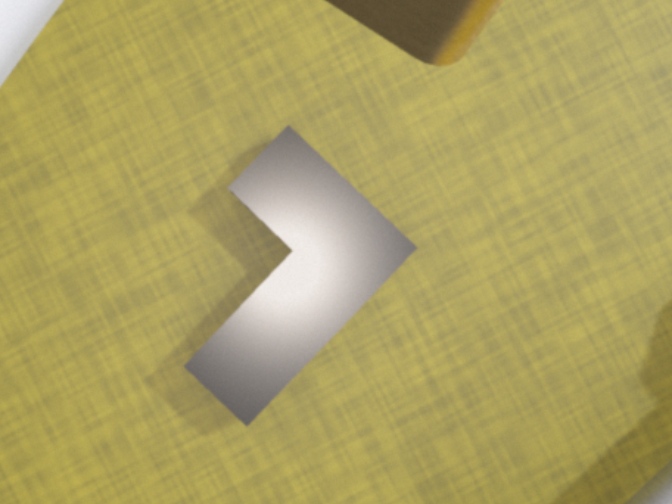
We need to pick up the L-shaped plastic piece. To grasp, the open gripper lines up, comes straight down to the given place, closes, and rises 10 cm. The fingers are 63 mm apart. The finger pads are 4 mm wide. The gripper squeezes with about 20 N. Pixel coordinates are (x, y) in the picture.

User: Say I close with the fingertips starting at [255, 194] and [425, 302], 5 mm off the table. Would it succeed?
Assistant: No
